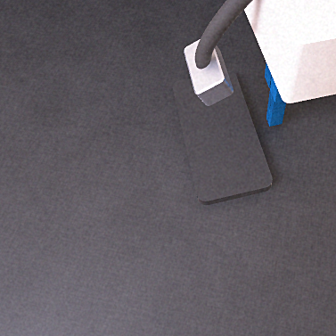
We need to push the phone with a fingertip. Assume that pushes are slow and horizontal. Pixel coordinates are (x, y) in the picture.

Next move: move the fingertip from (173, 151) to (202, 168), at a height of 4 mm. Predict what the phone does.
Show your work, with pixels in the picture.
In the picture, it goes mostly right.
The center of mass is at (218, 131).
The push's line passes below the center of mass.
Pushing right, below the center of mass, turns it counterclockwise.
Answer: It slides, and turns counterclockwise by about 15° (seen from above).
